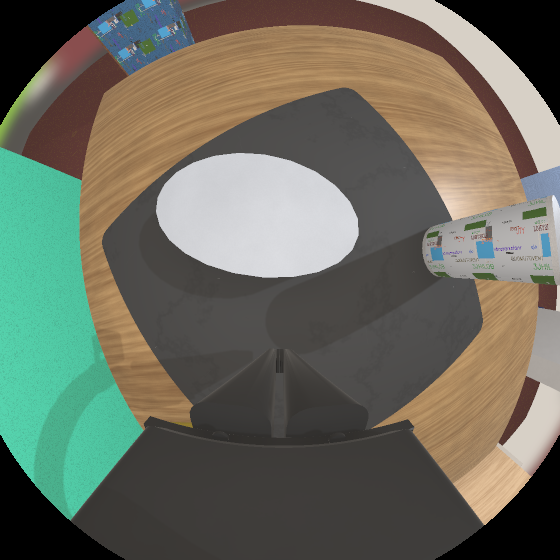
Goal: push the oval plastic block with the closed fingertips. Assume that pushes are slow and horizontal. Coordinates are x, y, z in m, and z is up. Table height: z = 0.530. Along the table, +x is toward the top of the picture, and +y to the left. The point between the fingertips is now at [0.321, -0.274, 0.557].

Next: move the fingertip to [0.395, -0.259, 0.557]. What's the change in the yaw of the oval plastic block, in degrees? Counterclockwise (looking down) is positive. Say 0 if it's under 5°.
0
